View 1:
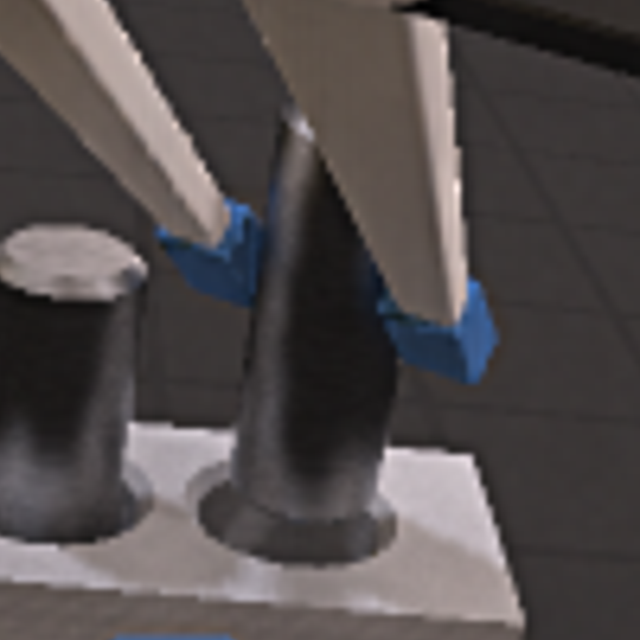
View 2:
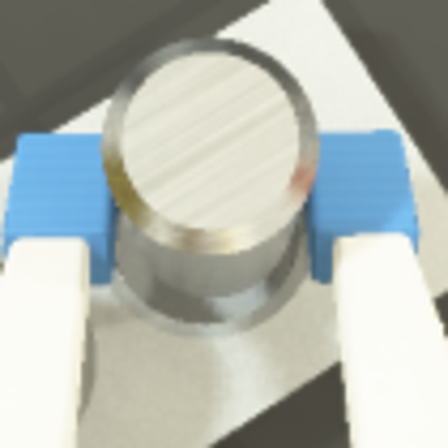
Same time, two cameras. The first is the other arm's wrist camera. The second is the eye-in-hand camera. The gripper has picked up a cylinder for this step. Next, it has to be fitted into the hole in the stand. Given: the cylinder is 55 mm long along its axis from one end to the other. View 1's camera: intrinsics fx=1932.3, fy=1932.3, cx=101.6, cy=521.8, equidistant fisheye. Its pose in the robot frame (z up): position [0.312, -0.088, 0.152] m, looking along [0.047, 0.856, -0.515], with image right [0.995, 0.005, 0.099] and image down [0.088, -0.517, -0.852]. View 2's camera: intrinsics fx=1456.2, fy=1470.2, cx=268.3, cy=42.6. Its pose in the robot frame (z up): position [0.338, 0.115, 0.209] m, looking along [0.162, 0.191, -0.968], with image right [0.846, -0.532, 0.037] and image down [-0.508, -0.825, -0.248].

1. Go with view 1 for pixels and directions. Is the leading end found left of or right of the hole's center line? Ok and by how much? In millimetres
Right, 1 mm

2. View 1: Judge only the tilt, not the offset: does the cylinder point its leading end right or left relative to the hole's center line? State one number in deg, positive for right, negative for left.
0.2

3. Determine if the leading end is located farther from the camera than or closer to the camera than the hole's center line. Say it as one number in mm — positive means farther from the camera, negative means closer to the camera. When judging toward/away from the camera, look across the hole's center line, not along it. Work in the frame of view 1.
0

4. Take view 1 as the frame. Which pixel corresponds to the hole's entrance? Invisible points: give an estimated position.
[291, 508]

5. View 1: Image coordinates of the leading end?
[300, 494]

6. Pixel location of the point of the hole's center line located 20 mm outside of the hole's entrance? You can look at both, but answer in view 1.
[313, 377]

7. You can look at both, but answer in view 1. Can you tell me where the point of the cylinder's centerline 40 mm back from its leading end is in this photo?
[346, 219]

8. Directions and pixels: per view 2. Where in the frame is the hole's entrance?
[205, 222]

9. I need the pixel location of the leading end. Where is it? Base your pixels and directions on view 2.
[212, 218]

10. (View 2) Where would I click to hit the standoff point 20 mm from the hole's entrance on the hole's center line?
[204, 199]

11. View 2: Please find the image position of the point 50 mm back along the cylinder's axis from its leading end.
[210, 149]

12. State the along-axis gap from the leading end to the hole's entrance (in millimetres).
3 mm

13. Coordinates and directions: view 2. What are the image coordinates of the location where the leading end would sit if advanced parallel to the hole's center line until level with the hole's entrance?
[212, 221]

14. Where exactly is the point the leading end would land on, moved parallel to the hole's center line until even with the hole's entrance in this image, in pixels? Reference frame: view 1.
[297, 511]
